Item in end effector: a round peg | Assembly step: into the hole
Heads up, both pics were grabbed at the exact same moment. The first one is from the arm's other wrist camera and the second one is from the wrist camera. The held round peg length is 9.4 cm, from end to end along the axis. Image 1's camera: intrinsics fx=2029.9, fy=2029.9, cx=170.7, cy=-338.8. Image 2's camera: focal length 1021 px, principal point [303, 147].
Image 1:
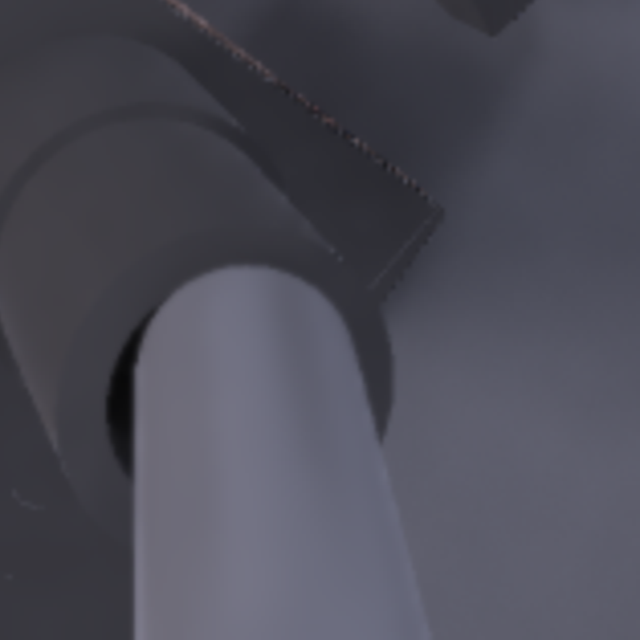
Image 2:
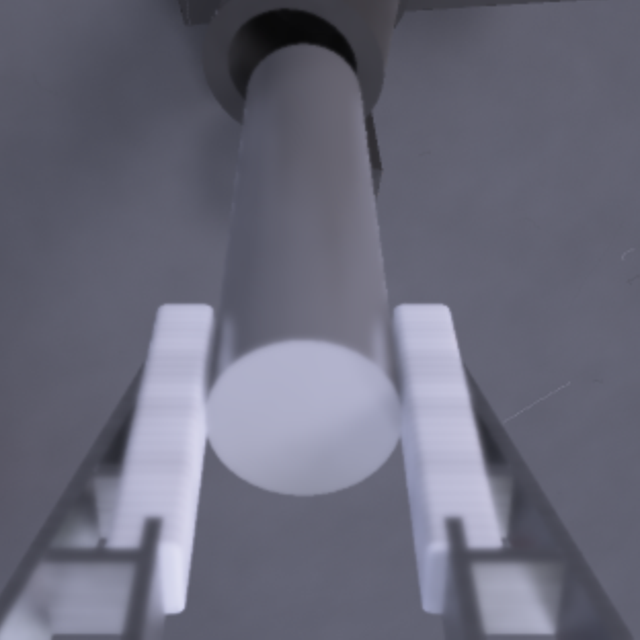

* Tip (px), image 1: [246, 373]
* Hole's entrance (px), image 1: [228, 397]
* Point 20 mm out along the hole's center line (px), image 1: [285, 485]
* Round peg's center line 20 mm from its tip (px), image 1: [258, 463]
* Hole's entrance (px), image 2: [291, 67]
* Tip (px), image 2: [303, 98]
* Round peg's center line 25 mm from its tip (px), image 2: [303, 153]
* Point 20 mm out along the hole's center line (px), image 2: [273, 122]
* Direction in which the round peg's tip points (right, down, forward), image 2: [0.00, -0.43, 0.90]
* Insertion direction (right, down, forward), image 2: [0.16, -0.57, 0.81]
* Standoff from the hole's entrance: 5 mm
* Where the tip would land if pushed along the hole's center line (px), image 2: [307, 84]
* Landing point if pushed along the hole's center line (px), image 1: [232, 352]
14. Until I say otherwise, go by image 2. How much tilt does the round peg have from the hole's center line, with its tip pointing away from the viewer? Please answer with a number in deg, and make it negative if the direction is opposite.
12
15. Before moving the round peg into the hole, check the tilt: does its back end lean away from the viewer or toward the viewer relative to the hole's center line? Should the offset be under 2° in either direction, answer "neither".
Toward
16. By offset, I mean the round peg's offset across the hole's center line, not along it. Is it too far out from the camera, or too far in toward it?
Too far out from the camera, 3 mm.
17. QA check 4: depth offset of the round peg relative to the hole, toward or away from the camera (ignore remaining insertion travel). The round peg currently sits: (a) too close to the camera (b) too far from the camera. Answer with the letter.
b
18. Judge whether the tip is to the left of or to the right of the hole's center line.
Right
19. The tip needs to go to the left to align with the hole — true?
Yes
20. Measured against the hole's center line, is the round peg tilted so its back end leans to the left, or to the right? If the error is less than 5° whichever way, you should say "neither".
Right
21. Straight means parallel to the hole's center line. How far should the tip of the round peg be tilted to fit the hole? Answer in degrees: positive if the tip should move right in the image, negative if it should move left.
+6°
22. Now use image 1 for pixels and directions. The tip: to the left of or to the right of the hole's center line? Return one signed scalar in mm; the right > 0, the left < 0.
0
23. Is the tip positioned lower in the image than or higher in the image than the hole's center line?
Higher
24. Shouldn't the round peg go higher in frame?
No
